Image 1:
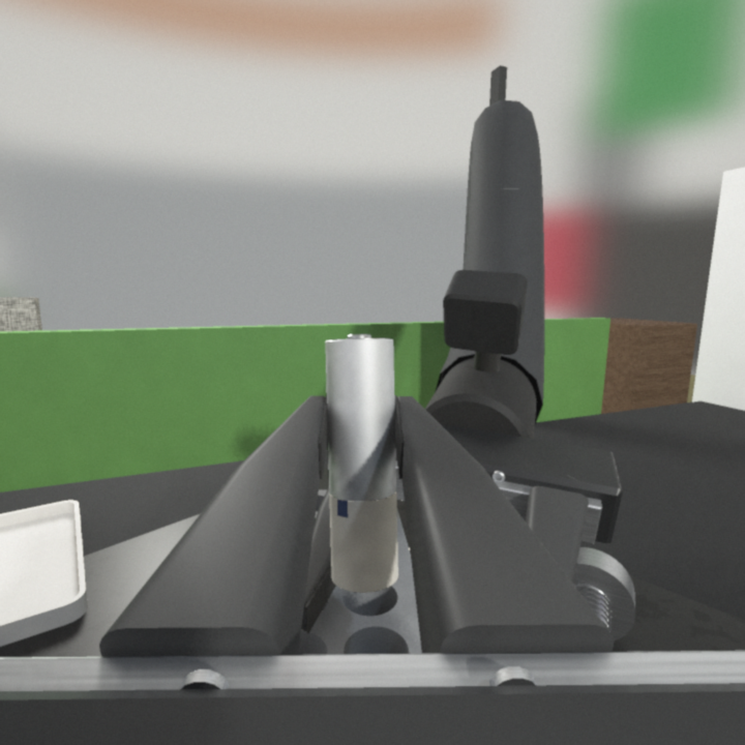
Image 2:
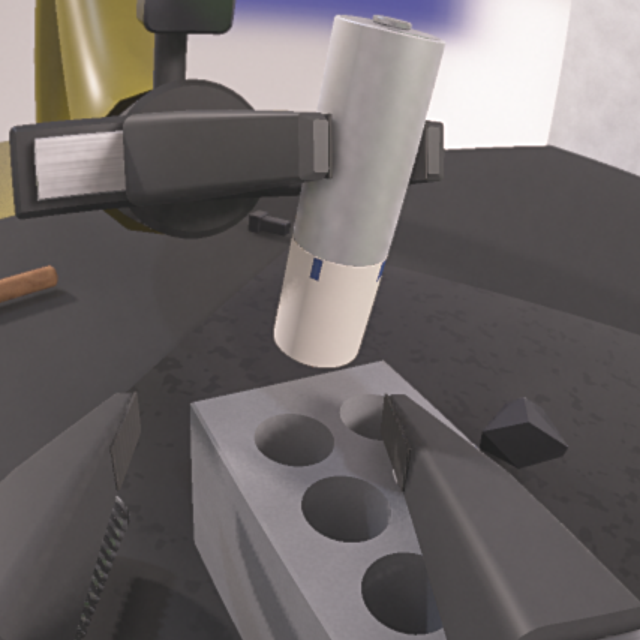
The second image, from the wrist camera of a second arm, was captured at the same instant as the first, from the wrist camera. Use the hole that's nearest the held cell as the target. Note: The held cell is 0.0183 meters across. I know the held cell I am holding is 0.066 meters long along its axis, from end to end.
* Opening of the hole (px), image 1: (376, 650)
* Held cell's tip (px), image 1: (365, 576)
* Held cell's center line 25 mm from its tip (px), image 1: (362, 486)
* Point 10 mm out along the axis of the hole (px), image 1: (376, 619)
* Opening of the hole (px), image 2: (294, 438)
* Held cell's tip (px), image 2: (316, 340)
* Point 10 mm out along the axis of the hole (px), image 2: (298, 404)
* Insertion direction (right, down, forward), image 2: [-0.07, 0.83, 0.55]
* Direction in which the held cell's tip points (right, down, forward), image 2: [-0.15, 0.75, 0.64]
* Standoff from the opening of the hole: 25.0 mm
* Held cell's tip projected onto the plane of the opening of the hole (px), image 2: (304, 430)
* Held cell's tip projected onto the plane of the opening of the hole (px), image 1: (364, 655)
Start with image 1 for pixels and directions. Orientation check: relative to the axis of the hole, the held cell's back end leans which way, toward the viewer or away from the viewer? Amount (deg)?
Away, 8°
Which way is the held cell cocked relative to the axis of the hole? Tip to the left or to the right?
Right
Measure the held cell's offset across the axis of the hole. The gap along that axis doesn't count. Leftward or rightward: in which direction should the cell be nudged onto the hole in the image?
Rightward
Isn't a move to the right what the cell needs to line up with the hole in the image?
Yes
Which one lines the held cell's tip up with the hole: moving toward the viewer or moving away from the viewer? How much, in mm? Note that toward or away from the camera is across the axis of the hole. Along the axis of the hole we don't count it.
Away, 2.0 mm
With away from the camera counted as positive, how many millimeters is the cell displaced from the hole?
-2.0 mm
